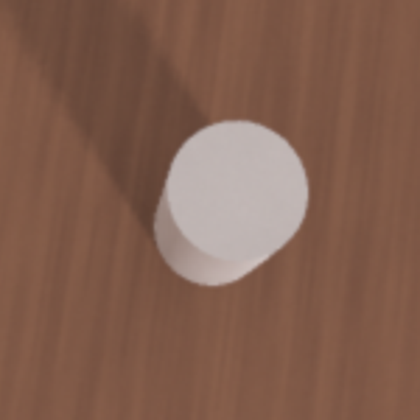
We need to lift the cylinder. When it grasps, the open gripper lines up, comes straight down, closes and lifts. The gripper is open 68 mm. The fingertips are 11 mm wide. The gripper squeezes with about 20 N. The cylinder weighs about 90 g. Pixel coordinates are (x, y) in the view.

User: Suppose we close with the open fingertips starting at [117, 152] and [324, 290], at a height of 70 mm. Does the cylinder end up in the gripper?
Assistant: Yes
